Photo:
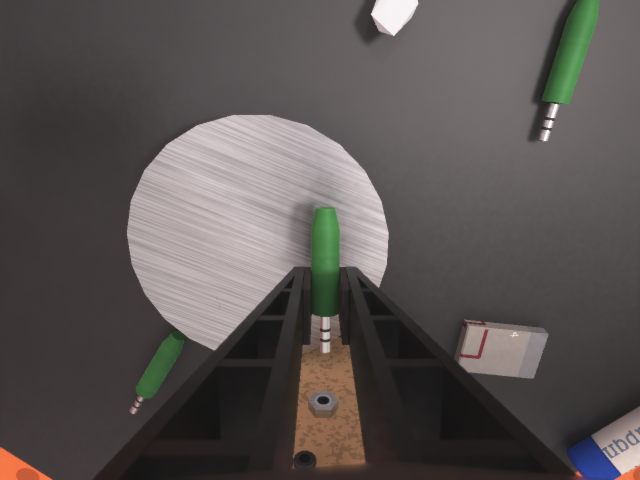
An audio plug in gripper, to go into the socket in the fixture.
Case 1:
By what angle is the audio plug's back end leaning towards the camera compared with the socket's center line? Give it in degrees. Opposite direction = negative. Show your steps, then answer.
If it were straight, the audio plug would be seen about 56° from end-on
It's seen about 65° from end-on
Its back end leans 65 - 56 = 9° away from the camera, so its tip points towards the camera
Answer: -9
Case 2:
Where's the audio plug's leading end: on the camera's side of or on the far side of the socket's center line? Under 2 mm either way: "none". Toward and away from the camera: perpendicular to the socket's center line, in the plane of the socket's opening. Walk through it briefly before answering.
Tip at [325, 351], socket at [323, 400]
Gap along the axis ≈ 16.5 mm
Pushed straight in, it lands at [324, 392]
Its miss has a component of 7.9 px away from the camera
Scale that way ≈ 1.97 px/mm
Offset = 7.9 / 1.97 = 4.0 mm
Answer: Far side
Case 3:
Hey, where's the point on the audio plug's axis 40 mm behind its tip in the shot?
[325, 234]
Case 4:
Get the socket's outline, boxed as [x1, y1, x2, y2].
[317, 396, 329, 404]
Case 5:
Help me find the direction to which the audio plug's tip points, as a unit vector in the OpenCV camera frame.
[0.00, 0.98, 0.19]
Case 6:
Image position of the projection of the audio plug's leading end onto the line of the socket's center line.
[323, 358]
